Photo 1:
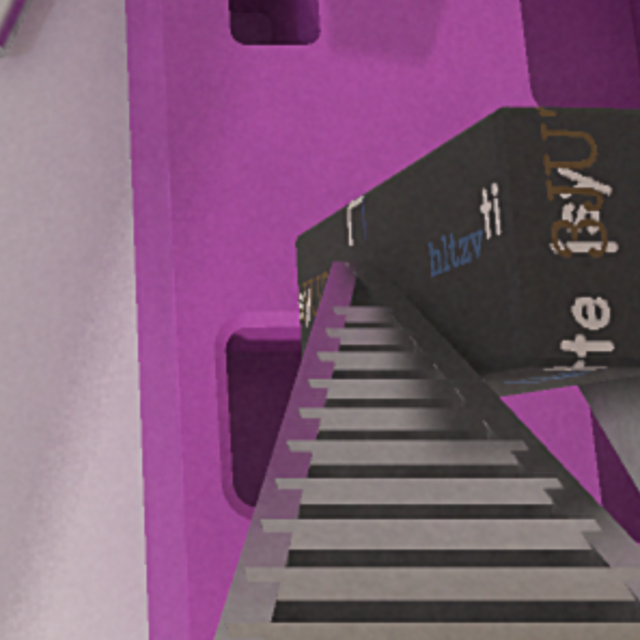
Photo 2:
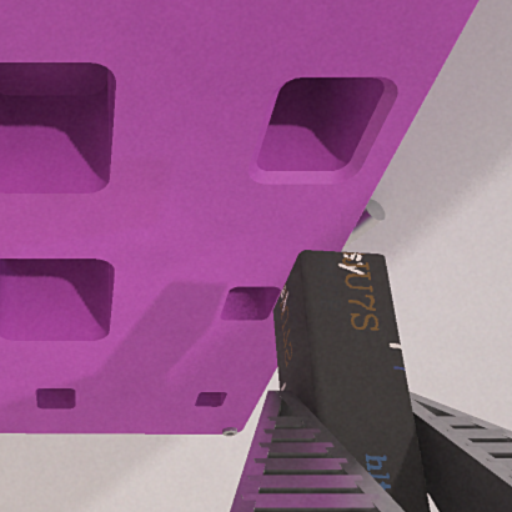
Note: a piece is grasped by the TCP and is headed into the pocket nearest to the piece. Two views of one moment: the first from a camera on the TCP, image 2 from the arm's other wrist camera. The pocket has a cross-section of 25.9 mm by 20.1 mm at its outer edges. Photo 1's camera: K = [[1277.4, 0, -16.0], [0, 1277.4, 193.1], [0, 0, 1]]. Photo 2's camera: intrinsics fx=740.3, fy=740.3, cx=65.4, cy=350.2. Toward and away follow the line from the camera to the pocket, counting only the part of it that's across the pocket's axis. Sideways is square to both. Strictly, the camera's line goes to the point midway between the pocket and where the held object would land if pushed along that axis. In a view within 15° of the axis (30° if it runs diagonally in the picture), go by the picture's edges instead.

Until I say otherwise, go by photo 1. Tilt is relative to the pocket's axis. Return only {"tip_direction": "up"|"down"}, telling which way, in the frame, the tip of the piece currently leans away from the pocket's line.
{"tip_direction": "up"}
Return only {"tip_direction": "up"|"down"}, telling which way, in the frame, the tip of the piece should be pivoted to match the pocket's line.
{"tip_direction": "down"}
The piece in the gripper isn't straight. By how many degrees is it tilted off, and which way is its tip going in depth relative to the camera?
2°, tip toward the camera
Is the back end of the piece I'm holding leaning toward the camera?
No.
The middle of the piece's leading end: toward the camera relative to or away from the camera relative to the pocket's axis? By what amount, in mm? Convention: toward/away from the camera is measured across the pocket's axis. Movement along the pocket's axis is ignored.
Away, 4 mm
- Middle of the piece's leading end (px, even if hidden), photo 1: (361,320)
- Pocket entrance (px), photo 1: (301,414)
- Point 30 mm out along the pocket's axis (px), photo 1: (363,393)
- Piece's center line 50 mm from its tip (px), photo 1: (569,244)
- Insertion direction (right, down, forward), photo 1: [-0.01, 0.25, 0.97]
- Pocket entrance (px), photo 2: (318,135)
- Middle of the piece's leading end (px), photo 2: (325,283)
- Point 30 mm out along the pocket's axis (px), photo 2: (342,257)
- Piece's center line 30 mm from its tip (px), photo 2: (343,424)
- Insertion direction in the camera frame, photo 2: [0.01, -0.88, 0.47]
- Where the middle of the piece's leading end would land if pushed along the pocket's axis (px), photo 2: (303,165)
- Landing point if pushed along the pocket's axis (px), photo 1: (300,352)
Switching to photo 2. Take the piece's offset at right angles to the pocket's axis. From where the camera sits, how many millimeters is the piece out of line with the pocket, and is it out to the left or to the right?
4 mm, to the left
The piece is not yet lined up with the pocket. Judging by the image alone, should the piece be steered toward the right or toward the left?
Toward the right
